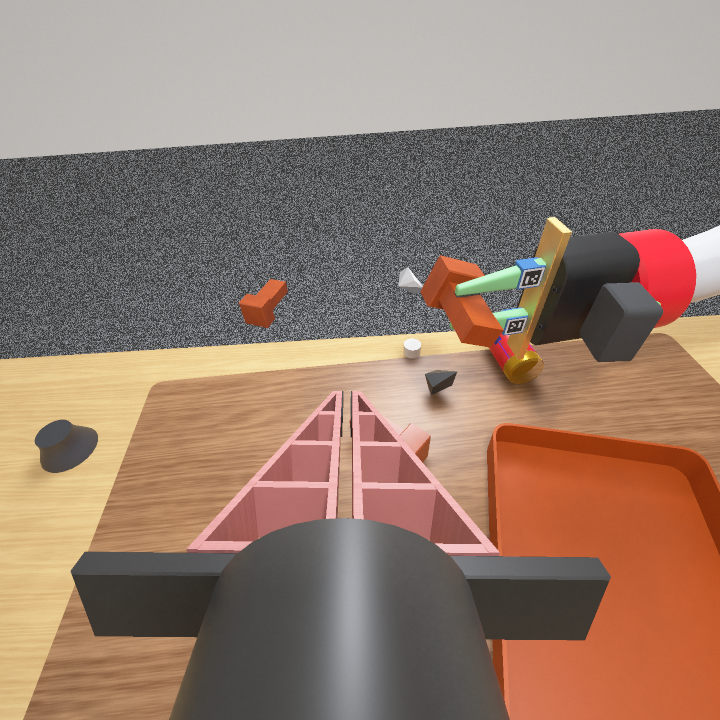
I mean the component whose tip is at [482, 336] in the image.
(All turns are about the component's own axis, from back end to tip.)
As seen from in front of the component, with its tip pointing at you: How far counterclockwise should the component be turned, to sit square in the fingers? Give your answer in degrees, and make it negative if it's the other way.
22
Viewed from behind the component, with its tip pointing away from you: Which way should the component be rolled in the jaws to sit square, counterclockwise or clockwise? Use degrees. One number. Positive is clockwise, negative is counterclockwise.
22
